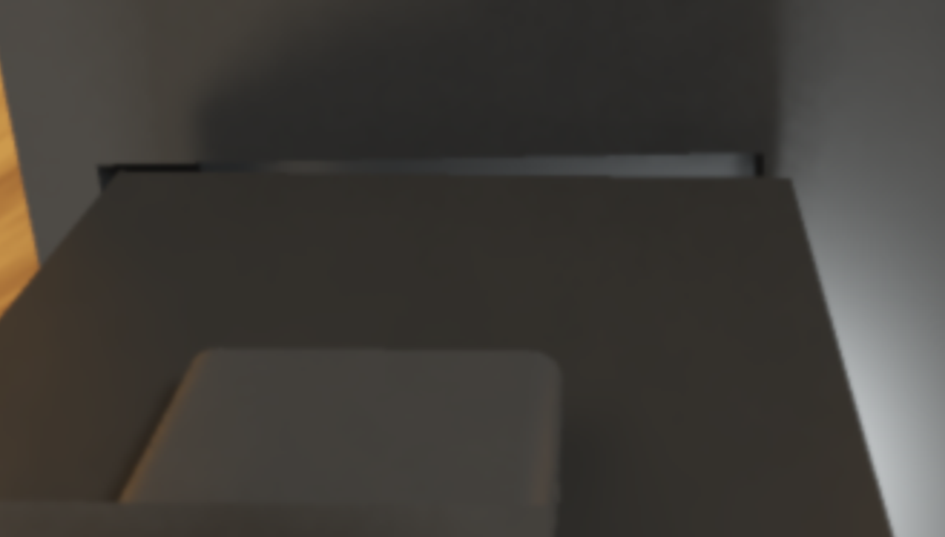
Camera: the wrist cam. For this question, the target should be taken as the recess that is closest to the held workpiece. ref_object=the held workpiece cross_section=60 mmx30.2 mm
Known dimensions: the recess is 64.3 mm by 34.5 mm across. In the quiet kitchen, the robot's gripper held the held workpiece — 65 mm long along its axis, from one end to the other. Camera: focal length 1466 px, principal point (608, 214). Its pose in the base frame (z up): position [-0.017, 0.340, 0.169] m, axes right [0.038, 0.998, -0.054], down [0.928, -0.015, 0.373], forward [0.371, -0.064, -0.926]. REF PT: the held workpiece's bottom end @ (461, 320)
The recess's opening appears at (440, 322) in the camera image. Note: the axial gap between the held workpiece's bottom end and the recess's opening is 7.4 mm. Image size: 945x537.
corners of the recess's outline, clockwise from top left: (96, 164), (764, 153), (763, 470), (151, 472)
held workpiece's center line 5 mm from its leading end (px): (455, 346)
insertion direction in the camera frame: [0.05, -0.37, 0.93]
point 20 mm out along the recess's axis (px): (403, 423)
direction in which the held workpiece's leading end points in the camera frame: [0.00, -0.41, 0.91]
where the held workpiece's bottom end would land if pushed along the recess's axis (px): (472, 287)
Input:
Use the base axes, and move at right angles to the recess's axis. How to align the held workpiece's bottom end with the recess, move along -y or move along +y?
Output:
-y
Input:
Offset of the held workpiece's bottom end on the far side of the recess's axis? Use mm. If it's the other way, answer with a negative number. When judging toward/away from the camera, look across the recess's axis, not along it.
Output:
-5
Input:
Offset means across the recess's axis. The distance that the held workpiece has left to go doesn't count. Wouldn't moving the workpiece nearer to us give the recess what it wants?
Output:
No
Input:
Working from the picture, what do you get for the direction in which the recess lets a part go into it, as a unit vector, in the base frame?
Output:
[0.00, 0.00, -1.00]
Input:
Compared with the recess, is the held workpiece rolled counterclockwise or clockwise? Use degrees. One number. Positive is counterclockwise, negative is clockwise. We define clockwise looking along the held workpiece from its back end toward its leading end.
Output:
-2.7
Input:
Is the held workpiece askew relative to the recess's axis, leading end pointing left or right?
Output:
left
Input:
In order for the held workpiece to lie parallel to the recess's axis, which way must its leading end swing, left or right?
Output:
right
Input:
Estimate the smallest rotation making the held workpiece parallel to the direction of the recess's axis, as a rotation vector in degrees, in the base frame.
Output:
[3, -2, 0]
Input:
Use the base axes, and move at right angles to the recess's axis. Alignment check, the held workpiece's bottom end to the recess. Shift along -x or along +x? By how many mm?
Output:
4 mm +x
